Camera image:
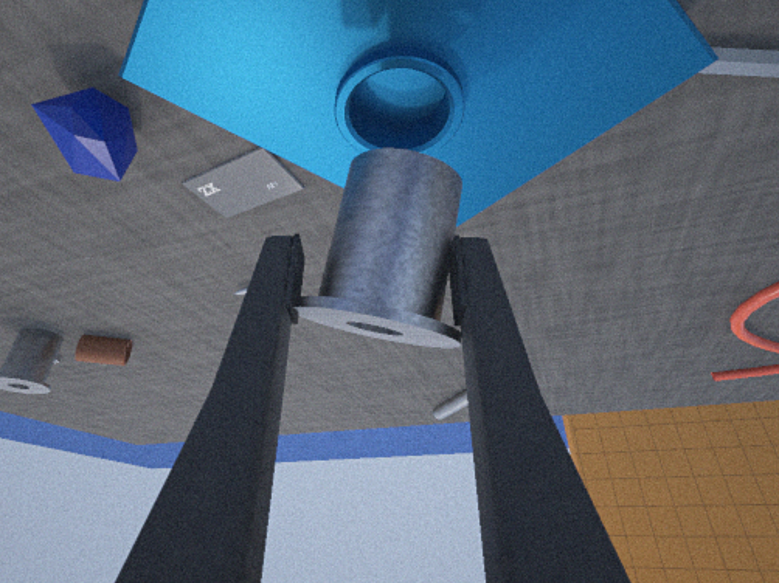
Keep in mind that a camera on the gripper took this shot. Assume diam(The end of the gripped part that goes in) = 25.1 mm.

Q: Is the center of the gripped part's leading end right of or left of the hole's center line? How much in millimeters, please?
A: 0.9 mm right
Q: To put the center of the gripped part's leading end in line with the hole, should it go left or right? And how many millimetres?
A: 0.9 mm left
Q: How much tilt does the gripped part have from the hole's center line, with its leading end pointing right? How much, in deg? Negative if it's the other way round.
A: 12
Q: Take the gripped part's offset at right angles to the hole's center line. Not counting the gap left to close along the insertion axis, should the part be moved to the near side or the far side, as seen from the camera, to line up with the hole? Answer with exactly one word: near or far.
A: far
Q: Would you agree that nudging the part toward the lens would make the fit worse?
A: Yes
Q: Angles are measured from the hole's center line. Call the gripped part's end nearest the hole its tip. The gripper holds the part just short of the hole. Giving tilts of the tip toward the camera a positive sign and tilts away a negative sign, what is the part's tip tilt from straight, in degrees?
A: +16°
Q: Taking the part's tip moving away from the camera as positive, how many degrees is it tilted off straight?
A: -16°
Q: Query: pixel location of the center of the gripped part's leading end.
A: [405, 178]
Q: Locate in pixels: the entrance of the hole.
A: [399, 115]
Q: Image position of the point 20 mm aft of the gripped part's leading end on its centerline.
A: [387, 264]
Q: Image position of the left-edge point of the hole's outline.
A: [348, 118]
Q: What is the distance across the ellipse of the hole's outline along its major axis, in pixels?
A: 102
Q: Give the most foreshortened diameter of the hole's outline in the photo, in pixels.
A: 81
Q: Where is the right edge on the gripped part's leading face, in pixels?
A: [462, 187]
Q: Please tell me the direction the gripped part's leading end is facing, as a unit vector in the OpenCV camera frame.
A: [0.20, -0.93, 0.29]
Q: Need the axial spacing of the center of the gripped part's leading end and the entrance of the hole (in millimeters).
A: 22.2
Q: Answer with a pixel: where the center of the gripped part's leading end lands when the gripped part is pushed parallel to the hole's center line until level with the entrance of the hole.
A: [402, 112]
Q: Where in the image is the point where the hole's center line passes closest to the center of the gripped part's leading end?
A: [401, 181]
